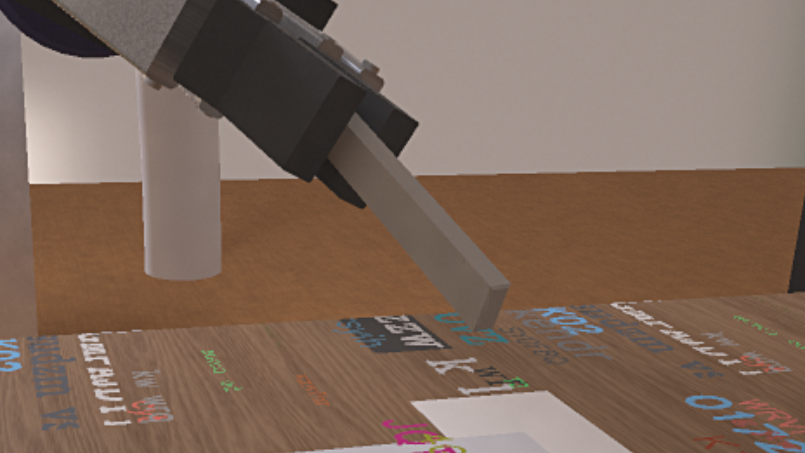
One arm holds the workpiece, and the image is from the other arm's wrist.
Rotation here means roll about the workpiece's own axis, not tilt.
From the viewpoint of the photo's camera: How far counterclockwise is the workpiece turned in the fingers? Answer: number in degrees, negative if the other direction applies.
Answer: 28
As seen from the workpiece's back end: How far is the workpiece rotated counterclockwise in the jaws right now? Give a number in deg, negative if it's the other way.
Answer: -28
